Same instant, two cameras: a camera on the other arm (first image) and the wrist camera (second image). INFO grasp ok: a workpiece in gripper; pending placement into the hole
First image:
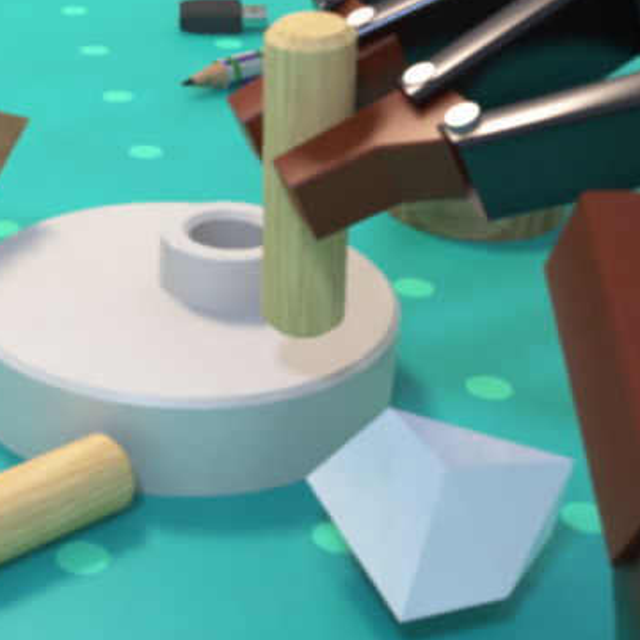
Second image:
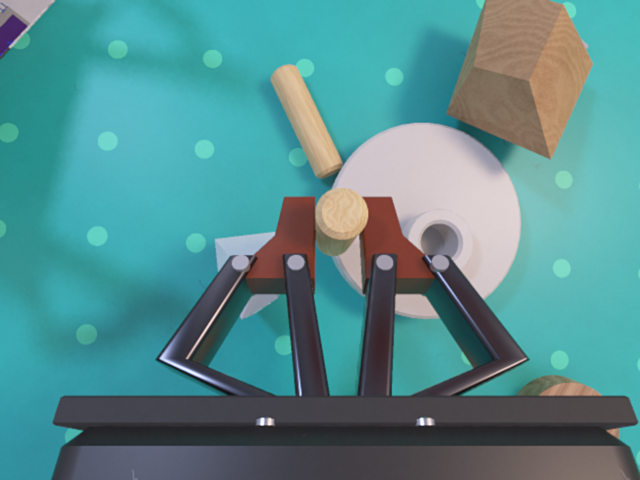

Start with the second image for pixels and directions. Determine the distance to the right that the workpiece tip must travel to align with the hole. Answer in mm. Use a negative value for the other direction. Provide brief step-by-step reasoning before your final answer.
Leading end at (333, 239), hole at (440, 242)
Gap along the axis ≈ 3.0 mm
Pushed straight in, it lands at (332, 239)
Its miss has a component of 108.3 px to the left
Scale that way ≈ 2.41 px/mm
Offset = 108.3 / 2.41 = 44.9 mm
Answer: 44.9
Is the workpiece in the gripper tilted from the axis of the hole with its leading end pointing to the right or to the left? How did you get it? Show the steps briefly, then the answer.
Leading end at (333, 239)
50 mm back along its center line: (341, 215)
If it were straight, that would be at (350, 229)
The difference has a component of 9.6 px to the left
At about 3.65 px/mm, that's 9.6 / 3.65 = 2.6 mm
Its back end leans asin(2.6 / 50) = 3° that way, so its leading end points to the right
Answer: right
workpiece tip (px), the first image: (303, 321)
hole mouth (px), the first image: (229, 229)
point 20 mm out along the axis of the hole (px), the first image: (235, 135)
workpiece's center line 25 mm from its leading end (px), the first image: (306, 192)
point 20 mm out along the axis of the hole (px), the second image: (461, 240)
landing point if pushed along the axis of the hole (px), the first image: (301, 336)
